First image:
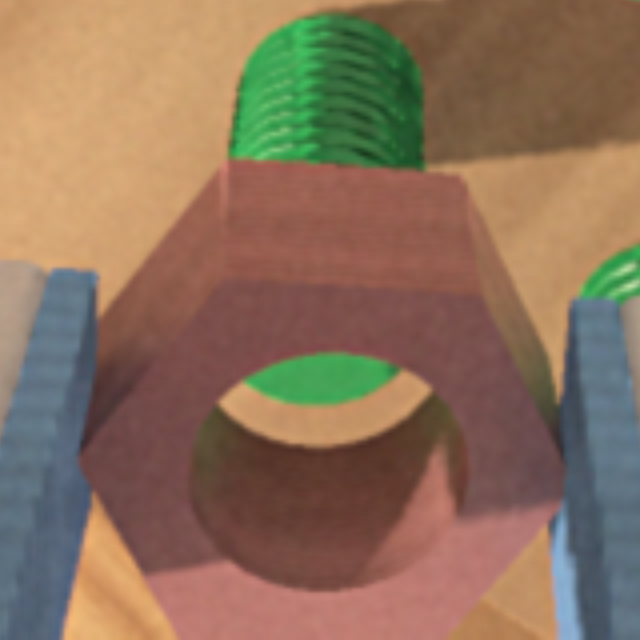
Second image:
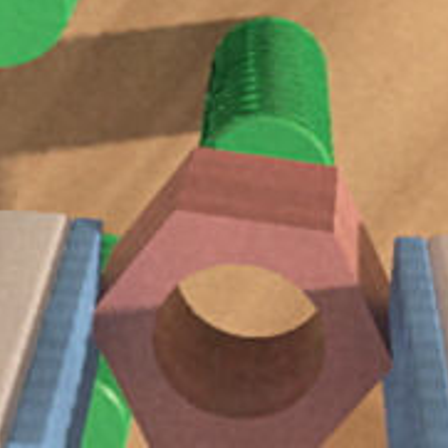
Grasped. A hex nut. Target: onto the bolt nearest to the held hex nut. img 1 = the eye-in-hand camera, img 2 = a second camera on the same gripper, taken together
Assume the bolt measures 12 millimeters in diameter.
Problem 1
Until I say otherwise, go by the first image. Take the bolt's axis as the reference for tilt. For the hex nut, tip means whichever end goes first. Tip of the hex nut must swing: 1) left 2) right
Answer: 2
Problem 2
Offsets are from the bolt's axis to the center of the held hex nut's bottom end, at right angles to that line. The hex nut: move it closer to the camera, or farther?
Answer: Farther
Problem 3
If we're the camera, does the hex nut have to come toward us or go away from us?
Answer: away from us
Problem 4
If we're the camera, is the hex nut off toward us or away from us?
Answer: toward us
